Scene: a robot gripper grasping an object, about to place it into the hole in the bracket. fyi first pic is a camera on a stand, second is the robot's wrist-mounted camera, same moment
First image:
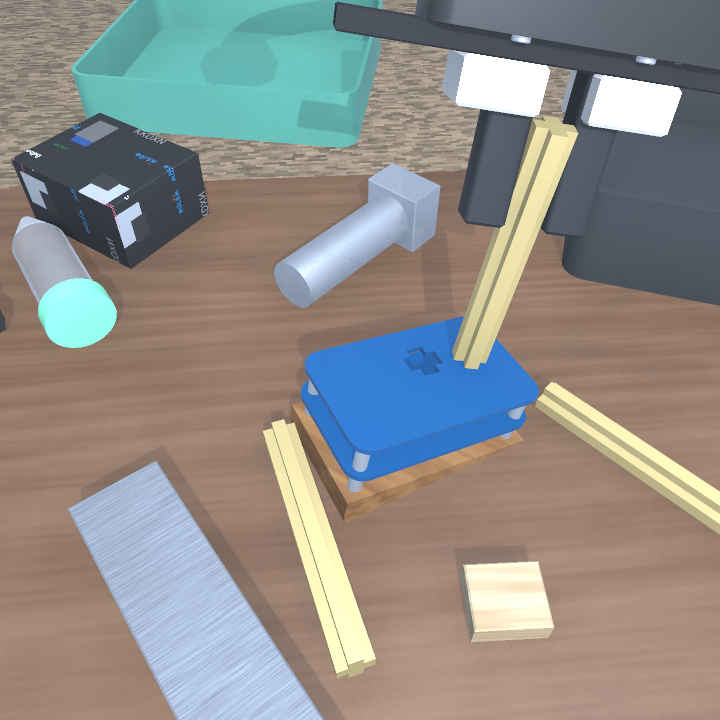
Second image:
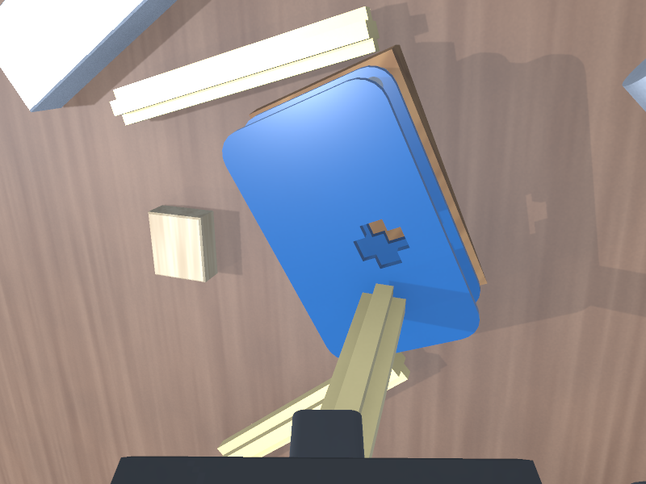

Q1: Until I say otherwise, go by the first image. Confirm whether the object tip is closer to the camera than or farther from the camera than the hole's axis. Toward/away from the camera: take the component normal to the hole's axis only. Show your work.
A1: The first image: tip at [468, 357], hole at [423, 360]
The second image: tip at [383, 302], hole at [381, 244]
Let g be the gap along the axis, d the offset away from the first image's camera, and s the offset to the right in the first image
s ≈ 15.5 mm
In the first image it looks 6.3 mm out along the axis: 0.74 g + 0.67 d - 0.03 s = 6.3
In the second image it looks 5.9 mm across the axis (right is positive): 1.0 d - 0.1 s = 5.9
Solving: g = 2.4 mm, d = 7.4 mm
Answer: farther
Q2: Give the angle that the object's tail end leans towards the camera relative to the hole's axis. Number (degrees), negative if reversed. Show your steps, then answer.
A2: Tip at [468, 357]
50 mm back along its center line: [510, 245]
If it were straight, that would be at [510, 245]
The difference has a component of 0.3 px closer to the camera
At about 1.63 px/mm, that's 0.3 / 1.63 = 0.2 mm
Its tail end leans asin(0.2 / 50) = 0° that way
Answer: 0
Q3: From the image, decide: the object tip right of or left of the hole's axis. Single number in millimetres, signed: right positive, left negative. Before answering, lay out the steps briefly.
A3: Tip at [468, 357], hole at [423, 360]
Gap along the axis ≈ 2.4 mm
Pushed straight in, it lands at [467, 361]
Its miss has a component of 42.1 px right
Scale that way ≈ 2.72 px/mm
Offset = 42.1 / 2.72 = 15.5 mm
Answer: +15.5
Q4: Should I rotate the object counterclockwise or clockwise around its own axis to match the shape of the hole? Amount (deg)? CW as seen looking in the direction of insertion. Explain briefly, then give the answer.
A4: Across its tip, its midline runs from [453, 355] to [484, 358]
Matched to the hole, that would run from [455, 360] to [482, 353]
So it's rolled about 27° clockwise
Answer: 27° counterclockwise
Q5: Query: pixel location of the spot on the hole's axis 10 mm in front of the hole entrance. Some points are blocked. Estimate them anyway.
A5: [429, 340]
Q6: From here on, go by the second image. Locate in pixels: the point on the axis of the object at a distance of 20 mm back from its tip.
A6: [370, 349]
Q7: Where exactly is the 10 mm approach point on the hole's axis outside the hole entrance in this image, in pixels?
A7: [374, 263]
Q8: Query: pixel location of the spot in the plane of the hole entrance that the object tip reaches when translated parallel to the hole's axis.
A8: [384, 298]
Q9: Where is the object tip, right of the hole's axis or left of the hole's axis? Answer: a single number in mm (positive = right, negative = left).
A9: +5.3
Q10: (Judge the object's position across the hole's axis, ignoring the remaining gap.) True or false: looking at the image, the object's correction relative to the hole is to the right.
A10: False
